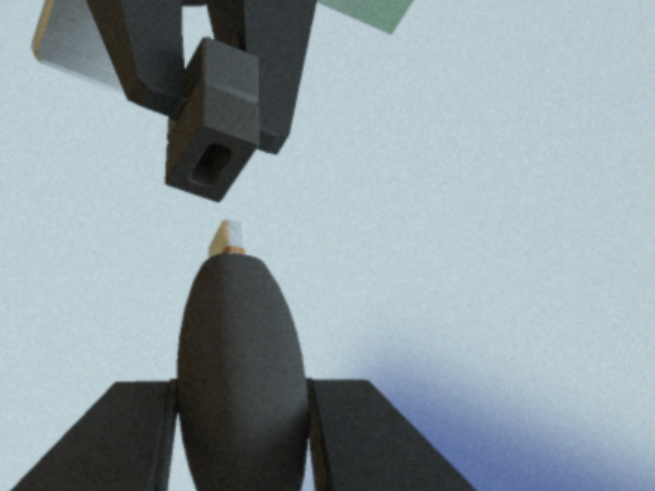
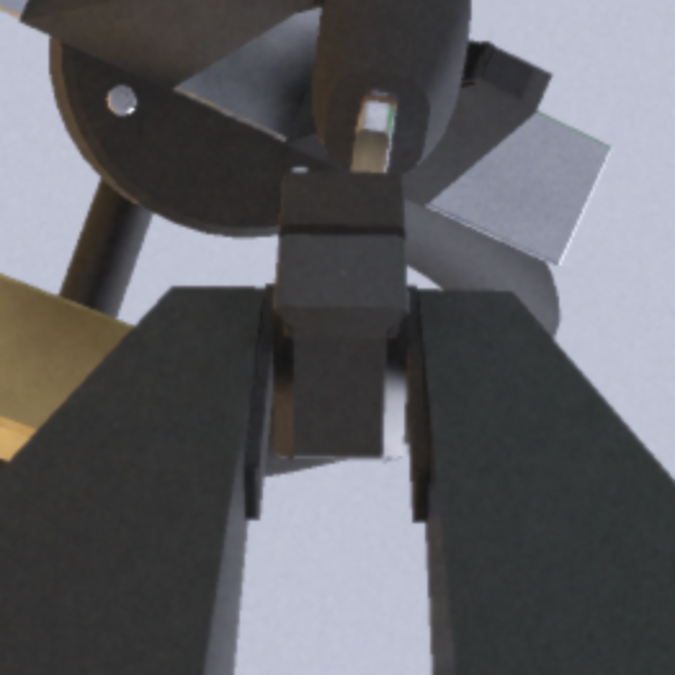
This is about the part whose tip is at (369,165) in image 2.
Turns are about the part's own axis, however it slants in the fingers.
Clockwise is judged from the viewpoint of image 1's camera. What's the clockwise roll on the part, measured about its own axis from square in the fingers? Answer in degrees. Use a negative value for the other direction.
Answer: +21
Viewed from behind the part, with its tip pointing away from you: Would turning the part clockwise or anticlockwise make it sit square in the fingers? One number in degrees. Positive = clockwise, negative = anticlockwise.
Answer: -21
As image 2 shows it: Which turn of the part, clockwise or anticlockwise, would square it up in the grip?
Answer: clockwise
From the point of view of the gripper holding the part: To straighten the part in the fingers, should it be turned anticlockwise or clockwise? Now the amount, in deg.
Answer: anticlockwise, 21°
